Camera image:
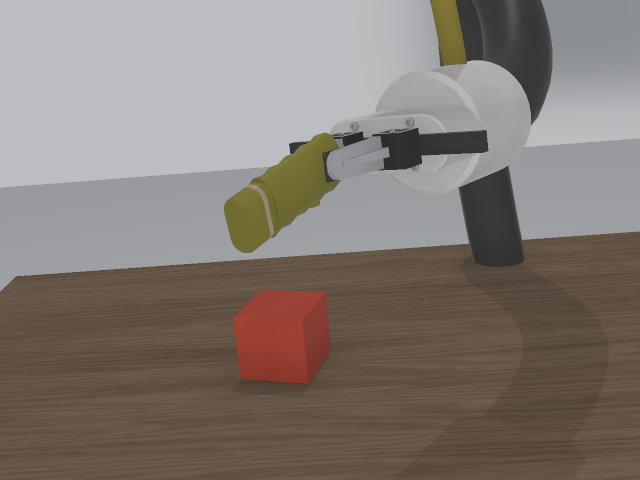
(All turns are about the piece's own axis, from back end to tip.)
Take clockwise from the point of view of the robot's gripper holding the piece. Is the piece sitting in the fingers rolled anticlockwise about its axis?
Yes
